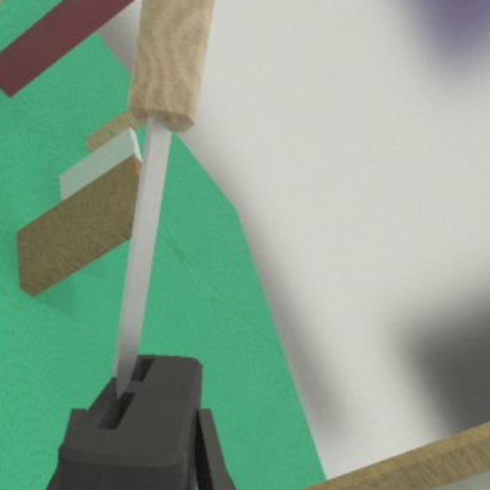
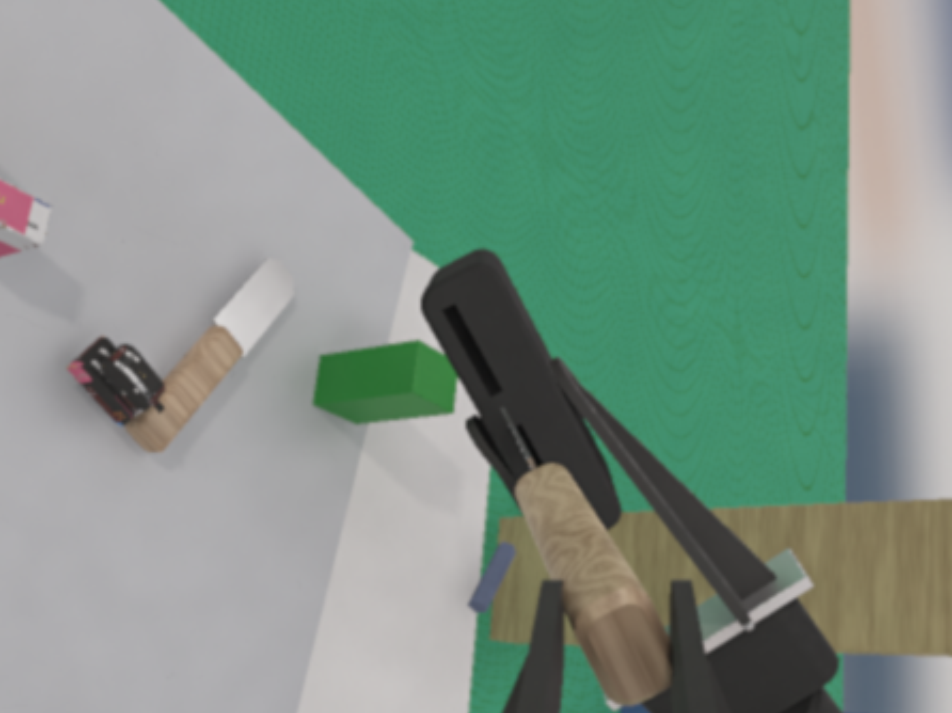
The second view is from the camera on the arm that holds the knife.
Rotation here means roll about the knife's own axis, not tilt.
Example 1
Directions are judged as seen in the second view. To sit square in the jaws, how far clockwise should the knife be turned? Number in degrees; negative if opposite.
24
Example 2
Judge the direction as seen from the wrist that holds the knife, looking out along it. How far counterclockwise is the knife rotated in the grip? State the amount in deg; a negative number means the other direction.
24
